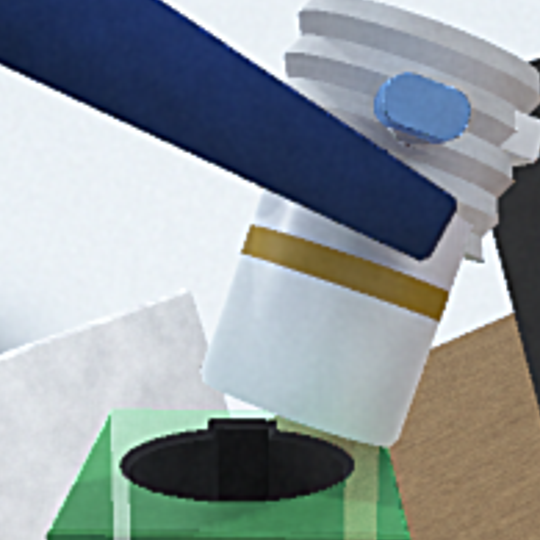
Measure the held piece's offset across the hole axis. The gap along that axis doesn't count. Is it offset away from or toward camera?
Away
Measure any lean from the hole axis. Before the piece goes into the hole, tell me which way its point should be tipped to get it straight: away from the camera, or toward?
Away
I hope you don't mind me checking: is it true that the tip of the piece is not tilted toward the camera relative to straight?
No
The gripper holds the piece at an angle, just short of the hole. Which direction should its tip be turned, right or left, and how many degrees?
Right, 19 degrees
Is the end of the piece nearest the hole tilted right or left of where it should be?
left
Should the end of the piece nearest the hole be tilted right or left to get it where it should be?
right
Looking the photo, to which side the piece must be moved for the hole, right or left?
Left
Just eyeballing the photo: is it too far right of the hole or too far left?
It's too far right.
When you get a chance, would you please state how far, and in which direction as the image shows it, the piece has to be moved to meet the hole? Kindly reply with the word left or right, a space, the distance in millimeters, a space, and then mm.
left 6.5 mm
